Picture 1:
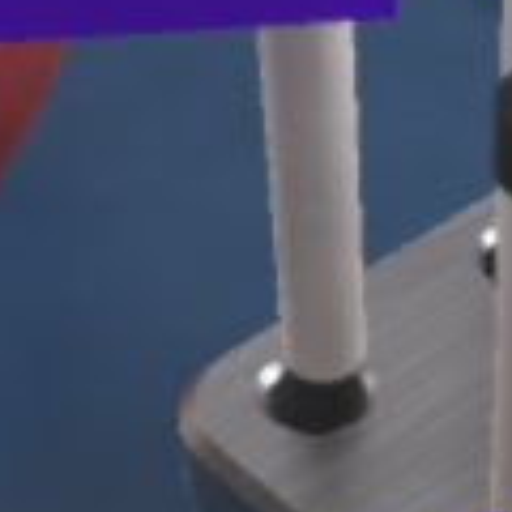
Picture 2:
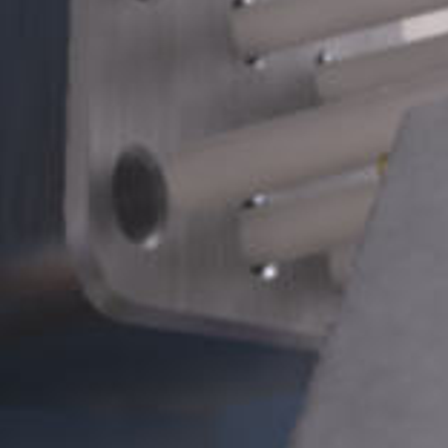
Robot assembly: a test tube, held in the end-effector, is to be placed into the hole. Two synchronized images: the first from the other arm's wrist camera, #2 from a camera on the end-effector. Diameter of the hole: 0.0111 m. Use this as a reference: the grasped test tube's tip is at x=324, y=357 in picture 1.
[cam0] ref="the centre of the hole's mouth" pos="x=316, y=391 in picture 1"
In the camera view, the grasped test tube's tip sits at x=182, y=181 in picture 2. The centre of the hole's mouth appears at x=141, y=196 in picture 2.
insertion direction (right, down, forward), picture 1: [-0.02, 0.65, 0.76]
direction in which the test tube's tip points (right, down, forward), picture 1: [-0.01, 0.68, 0.73]
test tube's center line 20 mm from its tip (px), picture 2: x=331, y=140
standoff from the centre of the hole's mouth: 5.1 mm
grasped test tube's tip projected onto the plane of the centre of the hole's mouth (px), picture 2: x=144, y=190
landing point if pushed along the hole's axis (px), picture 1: x=326, y=391
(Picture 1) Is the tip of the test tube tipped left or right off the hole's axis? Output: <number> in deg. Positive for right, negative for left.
0
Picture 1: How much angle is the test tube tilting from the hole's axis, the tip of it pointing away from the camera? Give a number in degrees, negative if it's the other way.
-2
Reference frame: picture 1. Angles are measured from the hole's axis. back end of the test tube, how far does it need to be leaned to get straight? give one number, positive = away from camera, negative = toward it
-2°
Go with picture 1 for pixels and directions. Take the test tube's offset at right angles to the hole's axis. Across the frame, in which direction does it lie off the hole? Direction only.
right
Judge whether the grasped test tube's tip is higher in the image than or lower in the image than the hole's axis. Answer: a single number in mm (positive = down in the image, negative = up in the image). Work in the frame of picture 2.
-0.6
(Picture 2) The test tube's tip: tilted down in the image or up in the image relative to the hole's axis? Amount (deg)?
down, 2°
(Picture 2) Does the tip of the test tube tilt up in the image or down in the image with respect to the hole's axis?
down
